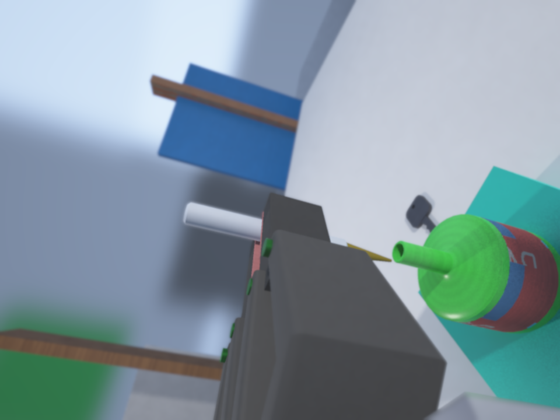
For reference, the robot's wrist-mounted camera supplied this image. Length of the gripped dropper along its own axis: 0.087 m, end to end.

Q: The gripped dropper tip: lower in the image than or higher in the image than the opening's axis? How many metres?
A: lower, 0.0046 m
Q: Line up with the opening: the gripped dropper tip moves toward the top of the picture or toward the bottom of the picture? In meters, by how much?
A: up, 0.0046 m
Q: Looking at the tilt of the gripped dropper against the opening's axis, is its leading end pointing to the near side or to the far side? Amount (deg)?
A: far side, 1°
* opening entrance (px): x=398, y=251
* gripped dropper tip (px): x=391, y=260
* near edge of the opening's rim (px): x=403, y=252
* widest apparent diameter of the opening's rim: 17 px
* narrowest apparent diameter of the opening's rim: 10 px
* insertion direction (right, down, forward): [0.95, 0.25, 0.19]
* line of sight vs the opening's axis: 57°
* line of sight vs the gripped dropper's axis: 57°
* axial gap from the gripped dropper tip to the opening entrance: 0.0016 m
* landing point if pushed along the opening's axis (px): x=394, y=261
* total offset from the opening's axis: 0.0047 m
